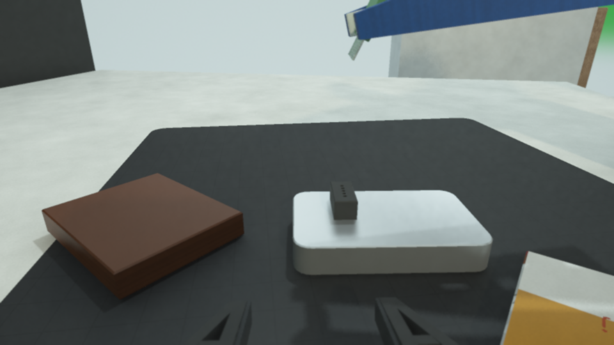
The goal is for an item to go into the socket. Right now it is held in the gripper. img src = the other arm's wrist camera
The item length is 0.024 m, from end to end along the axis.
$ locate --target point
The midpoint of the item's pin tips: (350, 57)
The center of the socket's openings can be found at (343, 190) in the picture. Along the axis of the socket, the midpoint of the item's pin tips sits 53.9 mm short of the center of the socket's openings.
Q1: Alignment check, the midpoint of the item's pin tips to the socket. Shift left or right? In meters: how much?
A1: left, 0.0007 m

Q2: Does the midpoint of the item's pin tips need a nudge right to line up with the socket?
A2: no
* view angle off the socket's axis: 65°
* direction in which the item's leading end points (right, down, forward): [-0.42, 0.81, 0.41]
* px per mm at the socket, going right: 2.4
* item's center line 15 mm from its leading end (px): (372, 15)

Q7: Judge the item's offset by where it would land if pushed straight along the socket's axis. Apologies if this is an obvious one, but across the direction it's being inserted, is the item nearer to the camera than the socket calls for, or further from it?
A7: nearer
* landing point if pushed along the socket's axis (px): (344, 195)
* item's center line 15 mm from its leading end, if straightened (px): (352, 10)

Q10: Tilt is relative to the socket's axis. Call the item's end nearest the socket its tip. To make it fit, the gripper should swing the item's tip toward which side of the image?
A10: Right
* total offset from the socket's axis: 0.0049 m
